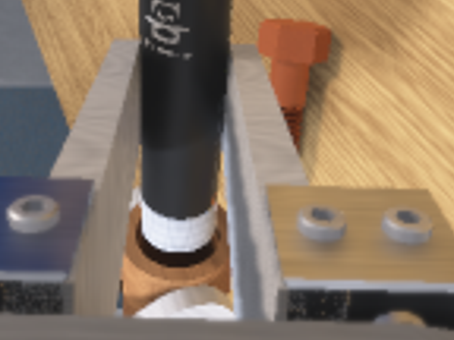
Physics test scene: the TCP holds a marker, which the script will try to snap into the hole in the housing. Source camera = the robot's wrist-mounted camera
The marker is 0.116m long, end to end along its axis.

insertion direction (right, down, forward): [-0.05, 0.80, 0.59]
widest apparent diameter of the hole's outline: 85 px
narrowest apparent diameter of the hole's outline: 67 px
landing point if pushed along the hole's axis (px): [178, 232]
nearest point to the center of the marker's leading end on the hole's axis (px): [178, 225]
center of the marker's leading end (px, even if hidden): [178, 225]
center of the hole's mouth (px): [178, 232]
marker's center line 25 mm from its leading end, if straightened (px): [181, 144]
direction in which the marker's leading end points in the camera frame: [-0.05, 0.80, 0.59]
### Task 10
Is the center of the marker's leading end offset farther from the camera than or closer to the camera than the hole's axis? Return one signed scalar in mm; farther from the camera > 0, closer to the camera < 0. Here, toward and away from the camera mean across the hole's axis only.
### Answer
0.0
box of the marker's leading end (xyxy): [145, 200, 210, 251]
